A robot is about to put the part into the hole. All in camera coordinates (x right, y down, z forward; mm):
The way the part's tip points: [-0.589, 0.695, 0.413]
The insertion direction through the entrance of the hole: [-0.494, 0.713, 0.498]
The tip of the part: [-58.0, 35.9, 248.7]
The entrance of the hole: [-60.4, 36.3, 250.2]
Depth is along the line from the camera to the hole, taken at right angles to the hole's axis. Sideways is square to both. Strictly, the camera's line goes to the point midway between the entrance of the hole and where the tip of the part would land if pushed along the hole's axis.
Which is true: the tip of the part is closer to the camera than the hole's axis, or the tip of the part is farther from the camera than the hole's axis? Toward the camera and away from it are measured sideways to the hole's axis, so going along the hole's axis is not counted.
closer
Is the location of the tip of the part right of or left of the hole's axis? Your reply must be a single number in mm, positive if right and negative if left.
1.7
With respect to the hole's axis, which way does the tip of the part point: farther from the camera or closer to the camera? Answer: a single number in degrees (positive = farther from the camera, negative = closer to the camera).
-5
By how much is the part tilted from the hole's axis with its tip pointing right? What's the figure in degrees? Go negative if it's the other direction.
-6
